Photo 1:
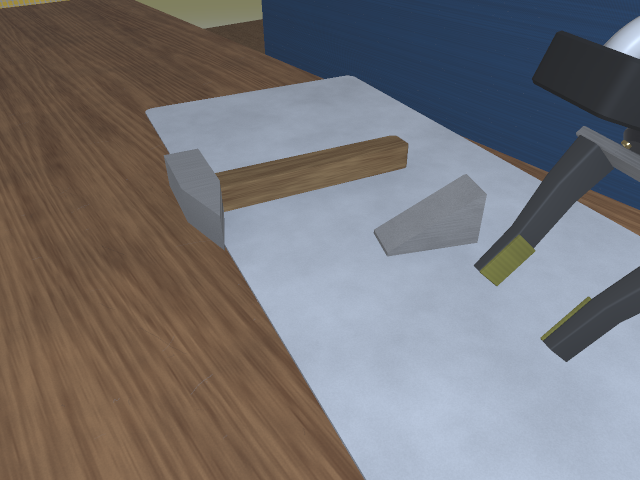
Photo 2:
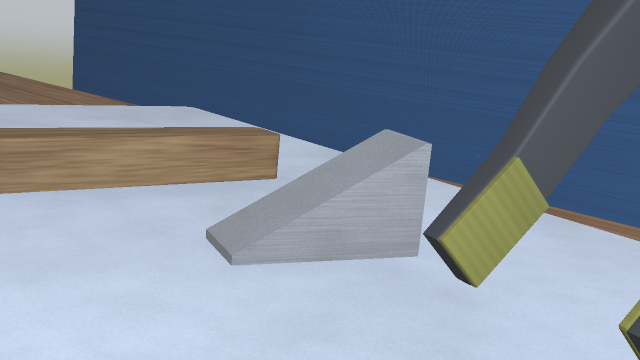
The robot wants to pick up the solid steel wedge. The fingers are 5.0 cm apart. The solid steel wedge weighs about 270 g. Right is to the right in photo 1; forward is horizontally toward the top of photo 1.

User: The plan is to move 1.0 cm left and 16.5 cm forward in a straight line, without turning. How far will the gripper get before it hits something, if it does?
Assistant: About 4.5 cm
